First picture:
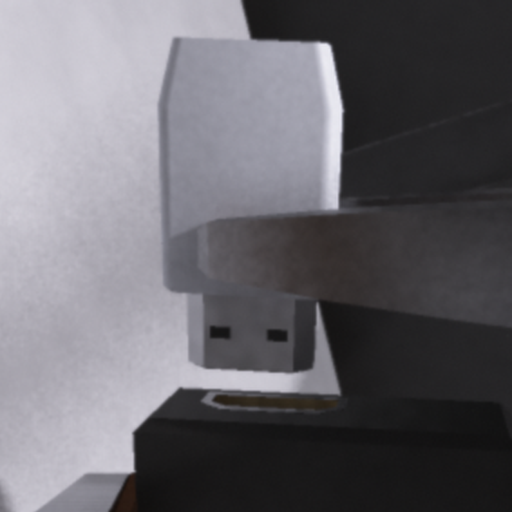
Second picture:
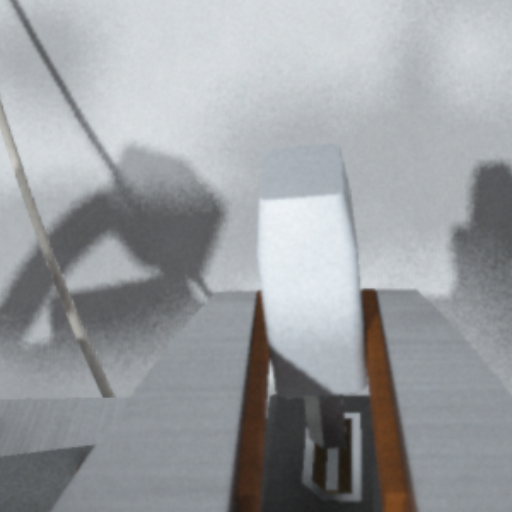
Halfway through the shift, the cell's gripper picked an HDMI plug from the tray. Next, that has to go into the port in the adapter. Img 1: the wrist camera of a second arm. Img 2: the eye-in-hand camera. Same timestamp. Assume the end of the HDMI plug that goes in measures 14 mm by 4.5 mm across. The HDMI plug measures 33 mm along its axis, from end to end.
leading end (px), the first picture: [251, 365]
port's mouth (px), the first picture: [273, 403]
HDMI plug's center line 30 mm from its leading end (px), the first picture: [253, 76]
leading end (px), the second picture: [326, 412]
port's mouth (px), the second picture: [332, 453]
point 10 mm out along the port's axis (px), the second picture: [332, 388]
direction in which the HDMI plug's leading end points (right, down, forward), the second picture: [0.10, 0.89, 0.45]
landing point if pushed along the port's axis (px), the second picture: [326, 440]
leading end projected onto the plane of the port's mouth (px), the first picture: [251, 404]

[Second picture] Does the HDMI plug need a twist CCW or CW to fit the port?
It needs a 3° twist CW.

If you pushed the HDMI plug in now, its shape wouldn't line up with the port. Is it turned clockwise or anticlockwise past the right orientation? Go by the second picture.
It's turned anticlockwise past it.

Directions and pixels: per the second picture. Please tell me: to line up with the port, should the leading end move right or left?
right

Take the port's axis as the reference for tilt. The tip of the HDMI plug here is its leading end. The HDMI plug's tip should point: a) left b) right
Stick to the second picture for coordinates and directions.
a

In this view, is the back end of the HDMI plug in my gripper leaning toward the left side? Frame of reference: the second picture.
Yes

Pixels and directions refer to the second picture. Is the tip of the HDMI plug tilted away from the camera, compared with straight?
Yes

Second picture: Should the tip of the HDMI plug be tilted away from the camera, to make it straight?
No

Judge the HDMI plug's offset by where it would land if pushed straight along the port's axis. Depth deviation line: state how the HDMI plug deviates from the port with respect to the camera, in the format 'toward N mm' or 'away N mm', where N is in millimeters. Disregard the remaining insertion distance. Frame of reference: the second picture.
away 2 mm

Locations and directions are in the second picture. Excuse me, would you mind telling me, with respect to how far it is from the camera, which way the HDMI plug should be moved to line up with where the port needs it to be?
Nearer the camera

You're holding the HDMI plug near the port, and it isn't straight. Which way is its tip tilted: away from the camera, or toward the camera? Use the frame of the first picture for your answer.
away

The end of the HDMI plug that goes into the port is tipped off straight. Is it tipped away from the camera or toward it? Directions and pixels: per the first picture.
away
